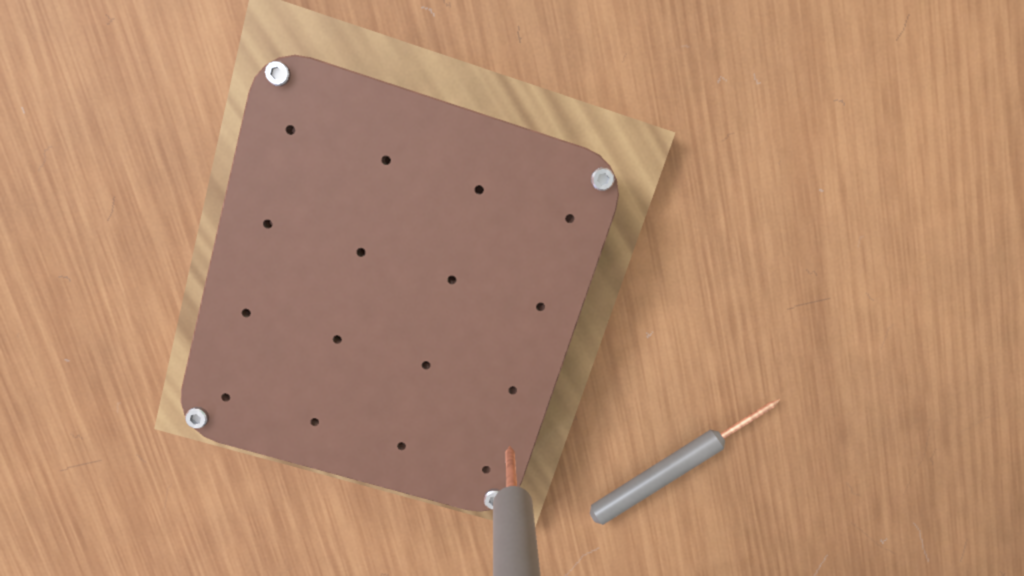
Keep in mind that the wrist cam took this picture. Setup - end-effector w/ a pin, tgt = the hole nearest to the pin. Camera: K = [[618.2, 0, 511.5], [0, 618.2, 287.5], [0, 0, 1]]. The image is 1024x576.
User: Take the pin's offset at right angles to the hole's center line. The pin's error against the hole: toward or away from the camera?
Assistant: Away

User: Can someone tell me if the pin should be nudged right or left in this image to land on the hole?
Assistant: It should be nudged right.

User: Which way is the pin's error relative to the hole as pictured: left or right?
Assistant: Left

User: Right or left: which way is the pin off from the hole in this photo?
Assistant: It's off to the left.
